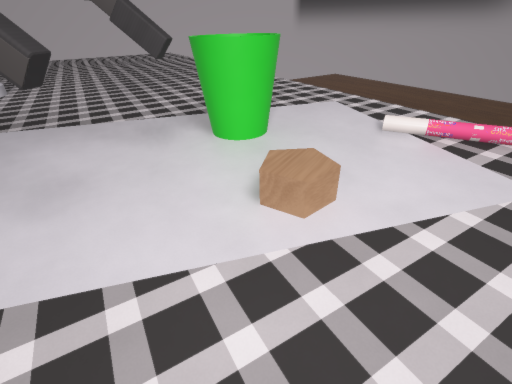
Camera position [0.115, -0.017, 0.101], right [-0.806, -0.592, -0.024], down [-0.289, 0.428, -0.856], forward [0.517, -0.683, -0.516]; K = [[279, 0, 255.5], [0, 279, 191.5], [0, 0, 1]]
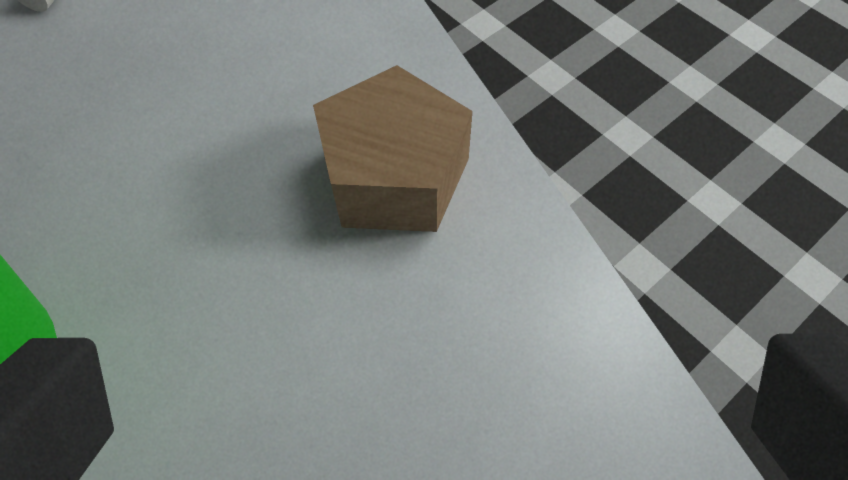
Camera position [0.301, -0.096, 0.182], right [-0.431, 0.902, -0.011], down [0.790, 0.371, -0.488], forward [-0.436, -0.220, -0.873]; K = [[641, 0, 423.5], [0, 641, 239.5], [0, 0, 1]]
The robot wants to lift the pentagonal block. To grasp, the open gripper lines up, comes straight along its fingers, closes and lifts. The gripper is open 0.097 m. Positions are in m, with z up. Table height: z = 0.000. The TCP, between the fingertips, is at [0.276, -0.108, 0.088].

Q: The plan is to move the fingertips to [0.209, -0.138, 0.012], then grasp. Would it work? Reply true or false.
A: false

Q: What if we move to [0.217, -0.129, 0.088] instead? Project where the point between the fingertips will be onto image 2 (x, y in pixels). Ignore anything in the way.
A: [461, 74]

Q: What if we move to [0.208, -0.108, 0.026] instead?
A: [534, 235]
